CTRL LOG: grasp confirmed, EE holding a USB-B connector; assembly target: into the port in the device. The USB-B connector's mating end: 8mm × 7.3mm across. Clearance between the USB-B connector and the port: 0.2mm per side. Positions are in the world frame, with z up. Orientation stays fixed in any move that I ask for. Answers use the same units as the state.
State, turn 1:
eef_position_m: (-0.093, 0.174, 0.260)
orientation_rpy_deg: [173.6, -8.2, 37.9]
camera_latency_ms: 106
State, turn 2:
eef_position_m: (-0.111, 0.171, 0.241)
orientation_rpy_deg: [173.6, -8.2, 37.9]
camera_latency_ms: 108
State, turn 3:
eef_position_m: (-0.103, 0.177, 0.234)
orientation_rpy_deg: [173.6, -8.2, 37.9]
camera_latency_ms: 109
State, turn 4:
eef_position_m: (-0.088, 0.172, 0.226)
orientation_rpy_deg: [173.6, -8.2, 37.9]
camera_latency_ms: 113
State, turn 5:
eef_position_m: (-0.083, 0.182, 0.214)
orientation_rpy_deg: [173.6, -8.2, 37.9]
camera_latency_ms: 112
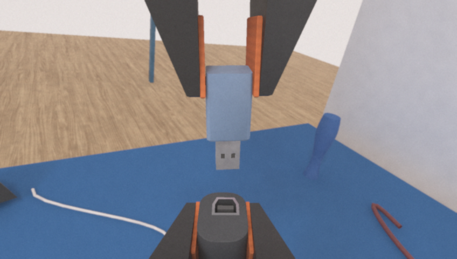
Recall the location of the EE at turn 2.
(-0.111, 0.171, 0.241)
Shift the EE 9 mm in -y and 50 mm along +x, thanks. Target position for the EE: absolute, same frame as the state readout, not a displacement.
(-0.033, 0.173, 0.214)
